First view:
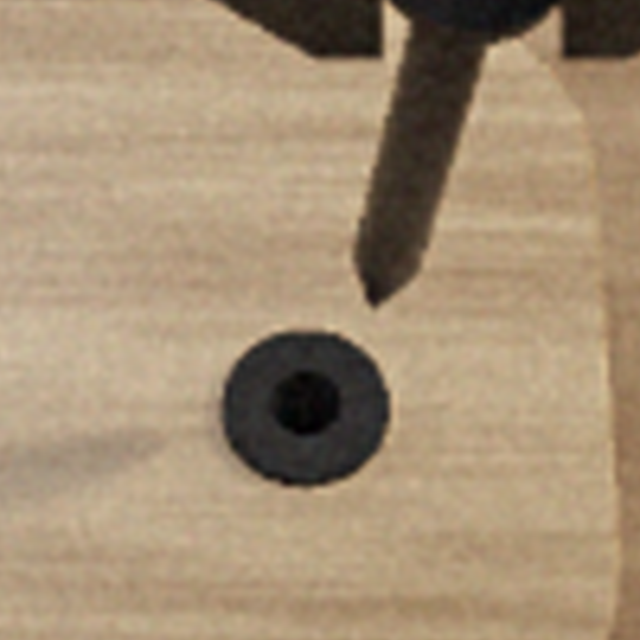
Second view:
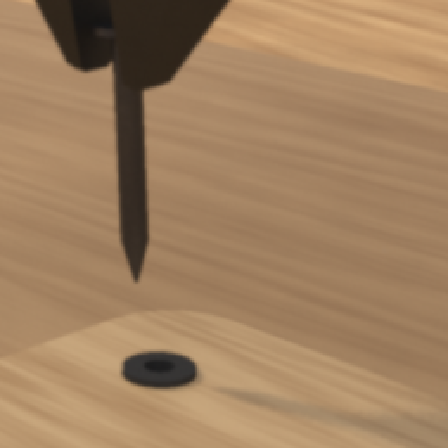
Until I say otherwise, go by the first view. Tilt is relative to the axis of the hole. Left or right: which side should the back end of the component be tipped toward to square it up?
Left
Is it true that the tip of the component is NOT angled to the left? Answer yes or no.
no
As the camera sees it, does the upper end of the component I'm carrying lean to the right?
Yes
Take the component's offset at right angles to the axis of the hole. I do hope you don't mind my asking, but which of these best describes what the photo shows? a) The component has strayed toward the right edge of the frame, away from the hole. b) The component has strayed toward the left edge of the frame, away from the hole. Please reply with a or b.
a
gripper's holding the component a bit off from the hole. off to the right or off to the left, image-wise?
to the right
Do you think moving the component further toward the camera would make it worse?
No
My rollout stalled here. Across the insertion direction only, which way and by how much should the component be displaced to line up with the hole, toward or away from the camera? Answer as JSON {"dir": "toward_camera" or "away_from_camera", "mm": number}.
{"dir": "toward_camera", "mm": 0.9}
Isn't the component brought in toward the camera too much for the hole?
No
